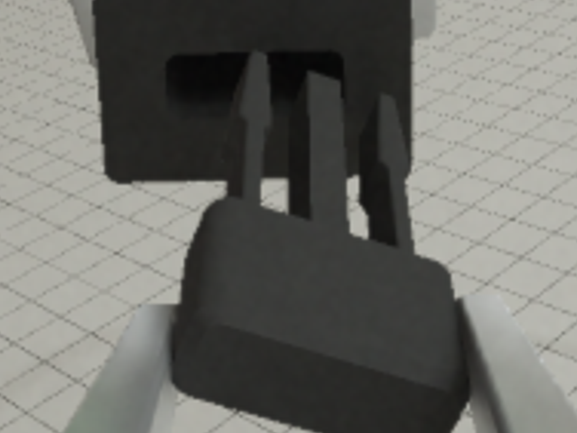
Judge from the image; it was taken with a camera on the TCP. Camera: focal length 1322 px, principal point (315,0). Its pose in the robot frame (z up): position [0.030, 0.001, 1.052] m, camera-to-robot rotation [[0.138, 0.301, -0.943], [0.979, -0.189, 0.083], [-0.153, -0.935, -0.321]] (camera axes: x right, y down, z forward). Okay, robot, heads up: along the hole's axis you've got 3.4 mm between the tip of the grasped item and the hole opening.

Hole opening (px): (255,84)
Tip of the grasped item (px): (314,97)
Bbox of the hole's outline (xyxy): [164, 49, 345, 119]
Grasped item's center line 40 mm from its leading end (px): (320,369)
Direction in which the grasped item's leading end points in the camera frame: [-0.01, -0.42, 0.91]
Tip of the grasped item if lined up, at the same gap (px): (254,95)
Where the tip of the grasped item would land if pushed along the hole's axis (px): (313,86)
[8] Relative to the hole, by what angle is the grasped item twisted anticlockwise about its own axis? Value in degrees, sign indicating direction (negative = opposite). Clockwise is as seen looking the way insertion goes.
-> -22
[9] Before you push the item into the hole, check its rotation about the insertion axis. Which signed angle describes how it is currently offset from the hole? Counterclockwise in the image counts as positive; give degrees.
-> -22°
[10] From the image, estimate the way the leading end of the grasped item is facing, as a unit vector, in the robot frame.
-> [-0.98, 0.14, 0.10]
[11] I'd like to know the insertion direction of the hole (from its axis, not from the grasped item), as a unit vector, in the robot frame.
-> [-0.99, 0.12, -0.07]
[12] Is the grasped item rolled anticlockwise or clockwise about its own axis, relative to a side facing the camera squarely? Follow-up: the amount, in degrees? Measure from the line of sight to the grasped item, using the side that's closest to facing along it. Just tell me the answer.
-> Clockwise, 22°
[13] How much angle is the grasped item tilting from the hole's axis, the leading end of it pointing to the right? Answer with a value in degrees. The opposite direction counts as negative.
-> -1
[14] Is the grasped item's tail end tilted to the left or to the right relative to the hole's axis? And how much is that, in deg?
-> Right, 1°
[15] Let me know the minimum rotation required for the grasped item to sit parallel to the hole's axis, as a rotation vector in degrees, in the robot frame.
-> [-1, -9, 1]
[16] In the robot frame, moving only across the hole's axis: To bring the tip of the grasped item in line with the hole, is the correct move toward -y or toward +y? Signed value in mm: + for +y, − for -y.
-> -5.8
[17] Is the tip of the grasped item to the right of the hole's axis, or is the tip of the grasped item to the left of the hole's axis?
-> Right
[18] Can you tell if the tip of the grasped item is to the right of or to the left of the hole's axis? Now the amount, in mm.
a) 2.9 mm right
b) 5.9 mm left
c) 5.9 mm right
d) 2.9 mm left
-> c
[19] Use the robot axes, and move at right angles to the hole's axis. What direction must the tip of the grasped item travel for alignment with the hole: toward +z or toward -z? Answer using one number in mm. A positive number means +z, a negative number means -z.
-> 1.1
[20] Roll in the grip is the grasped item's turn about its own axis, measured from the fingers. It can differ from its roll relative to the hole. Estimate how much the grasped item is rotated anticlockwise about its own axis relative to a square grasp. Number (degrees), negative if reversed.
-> -22
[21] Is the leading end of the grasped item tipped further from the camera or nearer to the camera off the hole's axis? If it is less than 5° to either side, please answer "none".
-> Nearer
